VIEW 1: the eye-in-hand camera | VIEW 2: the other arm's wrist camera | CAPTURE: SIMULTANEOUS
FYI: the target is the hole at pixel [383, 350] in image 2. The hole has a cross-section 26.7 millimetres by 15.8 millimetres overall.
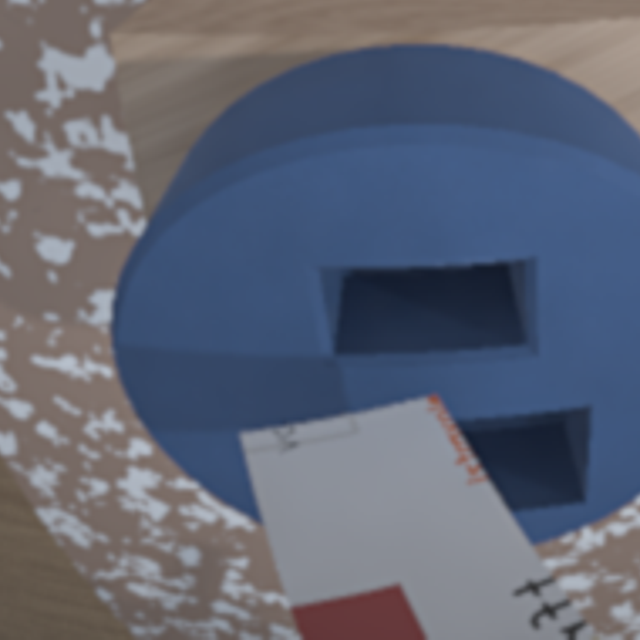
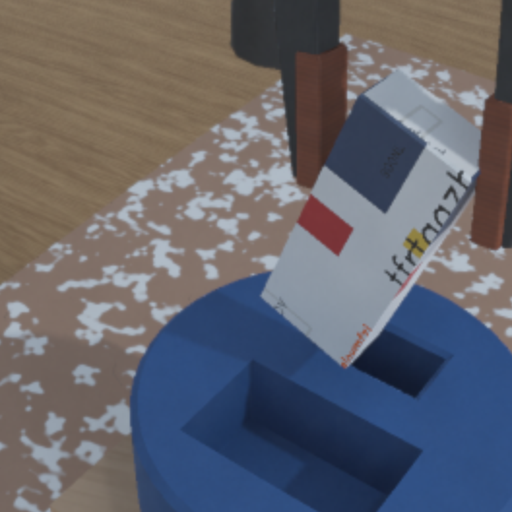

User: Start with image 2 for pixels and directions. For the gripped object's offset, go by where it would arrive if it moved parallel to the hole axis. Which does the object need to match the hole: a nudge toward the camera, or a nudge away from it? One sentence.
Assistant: It needs a nudge away from the camera.

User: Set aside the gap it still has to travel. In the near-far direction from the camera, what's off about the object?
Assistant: It's too near the camera.

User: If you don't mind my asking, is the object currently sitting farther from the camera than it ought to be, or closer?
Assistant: closer

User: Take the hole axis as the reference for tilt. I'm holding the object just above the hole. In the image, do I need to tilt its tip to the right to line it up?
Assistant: Yes

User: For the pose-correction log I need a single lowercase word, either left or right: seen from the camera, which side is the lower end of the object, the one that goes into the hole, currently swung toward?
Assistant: left

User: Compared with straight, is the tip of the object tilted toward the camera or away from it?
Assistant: The tip is tilted 9° away from the camera.

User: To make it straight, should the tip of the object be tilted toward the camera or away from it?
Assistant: The tip should be tilted 9° toward the camera.

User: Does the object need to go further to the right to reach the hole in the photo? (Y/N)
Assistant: Y
